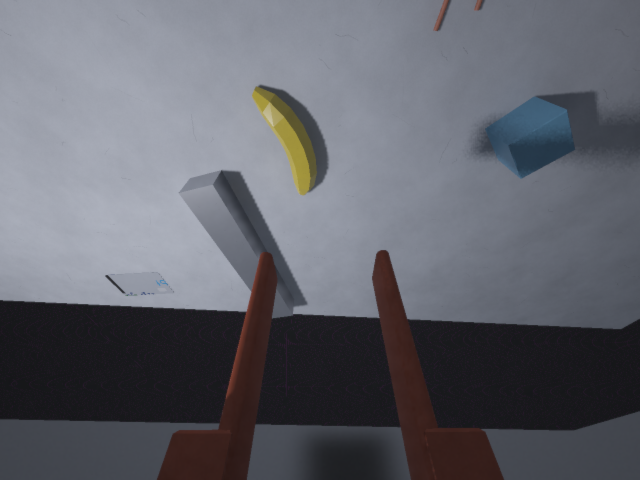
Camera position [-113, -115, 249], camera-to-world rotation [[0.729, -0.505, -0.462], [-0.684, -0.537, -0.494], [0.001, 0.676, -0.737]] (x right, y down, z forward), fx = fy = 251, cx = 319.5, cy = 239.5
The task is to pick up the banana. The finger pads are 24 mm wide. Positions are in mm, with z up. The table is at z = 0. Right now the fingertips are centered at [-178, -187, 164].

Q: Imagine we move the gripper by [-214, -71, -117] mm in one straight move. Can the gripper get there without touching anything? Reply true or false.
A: true
